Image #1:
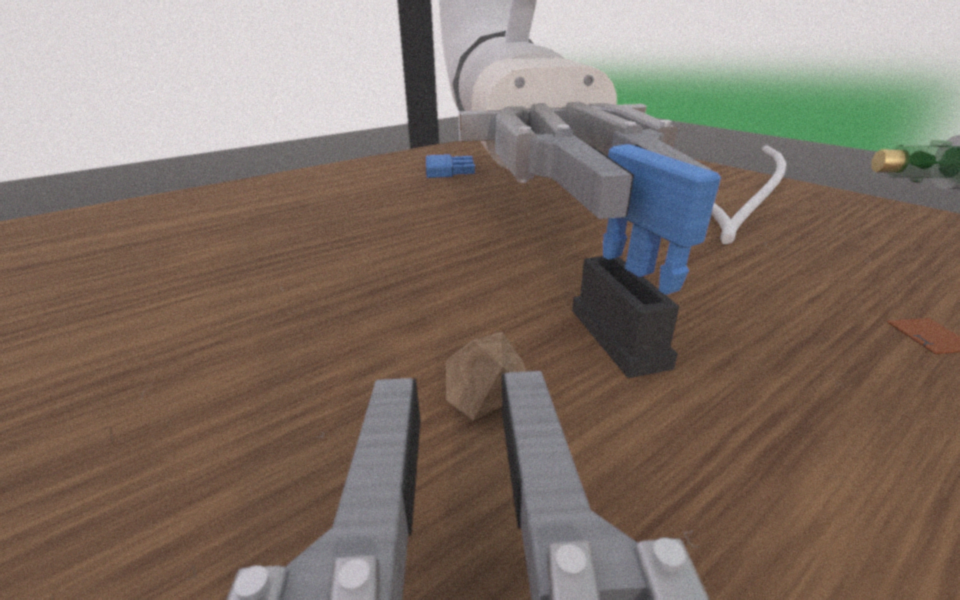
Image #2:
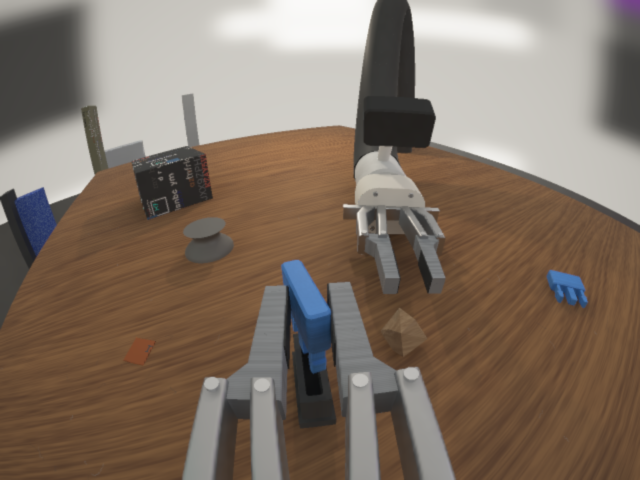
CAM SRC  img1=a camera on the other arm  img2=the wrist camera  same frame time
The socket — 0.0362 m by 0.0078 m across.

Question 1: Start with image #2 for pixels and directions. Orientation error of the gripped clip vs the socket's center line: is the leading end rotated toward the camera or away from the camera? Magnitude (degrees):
Toward, 2°
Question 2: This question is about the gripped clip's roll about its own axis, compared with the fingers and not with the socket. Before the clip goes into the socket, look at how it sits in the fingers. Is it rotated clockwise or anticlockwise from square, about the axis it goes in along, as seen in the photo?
It's rotated anticlockwise from square.
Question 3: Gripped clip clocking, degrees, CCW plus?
+17°
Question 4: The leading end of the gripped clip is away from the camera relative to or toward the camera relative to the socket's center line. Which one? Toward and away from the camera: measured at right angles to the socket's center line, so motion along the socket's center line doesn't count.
Away
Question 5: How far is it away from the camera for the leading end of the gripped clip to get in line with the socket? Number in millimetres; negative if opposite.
-6
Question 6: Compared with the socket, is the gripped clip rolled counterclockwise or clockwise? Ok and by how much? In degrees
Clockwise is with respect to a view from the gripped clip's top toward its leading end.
Counterclockwise, 13°
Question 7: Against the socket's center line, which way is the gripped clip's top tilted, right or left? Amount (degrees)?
0°
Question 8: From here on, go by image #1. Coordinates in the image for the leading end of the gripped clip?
(639, 271)
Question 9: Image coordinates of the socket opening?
(627, 279)
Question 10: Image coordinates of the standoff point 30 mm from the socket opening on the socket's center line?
(639, 200)
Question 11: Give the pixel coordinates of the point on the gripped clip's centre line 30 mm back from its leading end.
(655, 188)
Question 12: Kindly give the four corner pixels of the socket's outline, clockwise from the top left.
(595, 260), (613, 257), (665, 302), (644, 305)
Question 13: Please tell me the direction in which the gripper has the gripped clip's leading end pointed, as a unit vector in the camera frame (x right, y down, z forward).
[0.01, 0.85, 0.53]
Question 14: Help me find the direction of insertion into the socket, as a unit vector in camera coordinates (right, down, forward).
[0.02, 0.86, 0.50]
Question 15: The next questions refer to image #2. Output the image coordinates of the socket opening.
(310, 364)
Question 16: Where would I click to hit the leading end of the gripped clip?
(308, 347)
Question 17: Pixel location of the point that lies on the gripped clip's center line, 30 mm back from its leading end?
(304, 301)
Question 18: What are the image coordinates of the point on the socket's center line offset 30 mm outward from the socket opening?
(307, 323)
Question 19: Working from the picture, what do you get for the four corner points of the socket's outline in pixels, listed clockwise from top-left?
(299, 337), (314, 335), (323, 394), (306, 396)
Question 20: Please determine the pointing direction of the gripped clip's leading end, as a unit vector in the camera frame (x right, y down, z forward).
[0.03, 0.88, 0.48]
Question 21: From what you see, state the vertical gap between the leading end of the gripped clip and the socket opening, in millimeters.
6 mm
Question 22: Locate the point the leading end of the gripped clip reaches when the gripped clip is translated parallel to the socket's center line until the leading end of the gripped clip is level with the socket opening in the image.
(308, 354)
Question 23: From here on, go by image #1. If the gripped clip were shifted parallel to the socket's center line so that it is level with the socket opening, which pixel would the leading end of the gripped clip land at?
(636, 286)
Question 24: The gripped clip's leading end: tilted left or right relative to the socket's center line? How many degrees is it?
Left, 1°
